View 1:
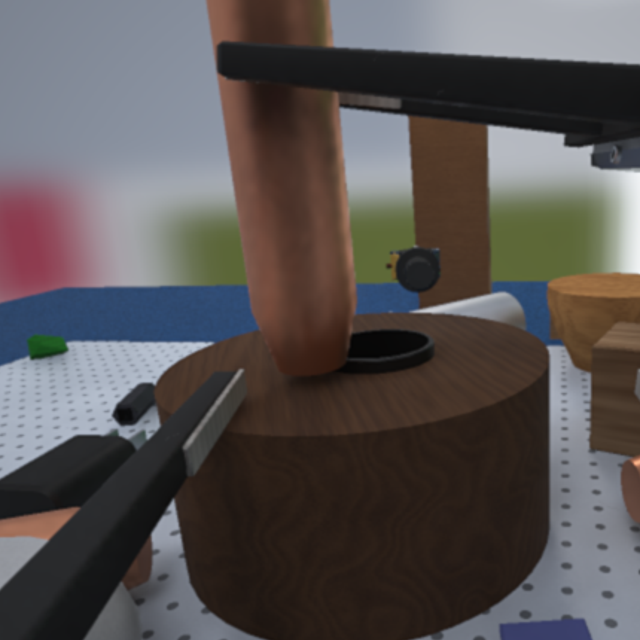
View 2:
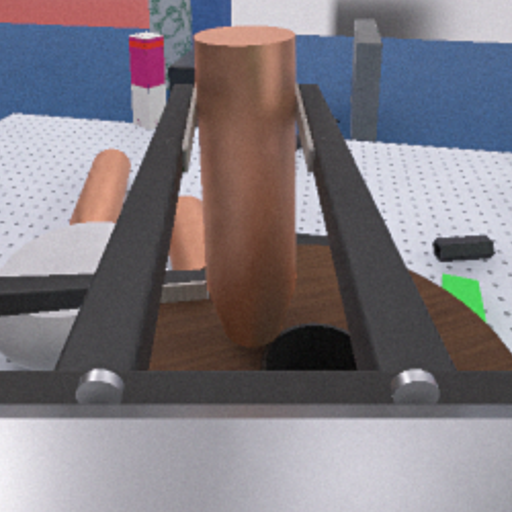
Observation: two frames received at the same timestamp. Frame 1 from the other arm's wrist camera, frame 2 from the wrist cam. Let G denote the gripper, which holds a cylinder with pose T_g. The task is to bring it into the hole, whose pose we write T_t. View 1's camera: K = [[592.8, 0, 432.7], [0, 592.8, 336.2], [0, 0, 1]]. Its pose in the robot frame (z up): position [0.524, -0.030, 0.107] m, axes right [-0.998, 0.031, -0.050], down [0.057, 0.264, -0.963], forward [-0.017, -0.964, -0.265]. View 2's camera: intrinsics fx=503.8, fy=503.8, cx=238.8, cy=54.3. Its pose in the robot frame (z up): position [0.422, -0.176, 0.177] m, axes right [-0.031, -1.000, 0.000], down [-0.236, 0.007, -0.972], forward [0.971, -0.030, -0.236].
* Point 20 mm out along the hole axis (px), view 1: [372, 277]
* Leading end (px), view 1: [312, 363]
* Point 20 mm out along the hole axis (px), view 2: [325, 306]
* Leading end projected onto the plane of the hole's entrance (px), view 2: [252, 325]
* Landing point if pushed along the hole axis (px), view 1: [312, 365]
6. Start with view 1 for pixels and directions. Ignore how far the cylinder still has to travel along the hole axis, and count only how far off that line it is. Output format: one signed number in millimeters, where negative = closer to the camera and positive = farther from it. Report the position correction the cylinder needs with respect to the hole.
16.1
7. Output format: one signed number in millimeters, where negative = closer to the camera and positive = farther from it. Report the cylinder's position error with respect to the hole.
-16.1
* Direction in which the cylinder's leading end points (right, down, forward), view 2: [0.03, 0.97, 0.23]
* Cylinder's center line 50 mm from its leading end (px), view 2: [248, 175]
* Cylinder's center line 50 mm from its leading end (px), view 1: [289, 172]
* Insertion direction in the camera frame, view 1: [0.05, 0.96, 0.26]
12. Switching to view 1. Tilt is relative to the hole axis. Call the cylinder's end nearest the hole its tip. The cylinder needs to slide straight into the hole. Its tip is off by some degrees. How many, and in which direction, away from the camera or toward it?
1.7 degrees, away from the camera.
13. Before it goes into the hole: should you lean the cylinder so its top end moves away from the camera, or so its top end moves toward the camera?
away
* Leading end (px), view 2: [252, 323]
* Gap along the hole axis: 0.4 mm
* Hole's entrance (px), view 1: [377, 343]
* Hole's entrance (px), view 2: [322, 368]
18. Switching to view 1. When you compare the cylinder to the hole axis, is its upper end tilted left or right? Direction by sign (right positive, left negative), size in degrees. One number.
-0.4
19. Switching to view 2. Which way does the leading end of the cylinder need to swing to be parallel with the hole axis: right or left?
Left
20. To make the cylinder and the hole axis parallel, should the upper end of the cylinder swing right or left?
Right
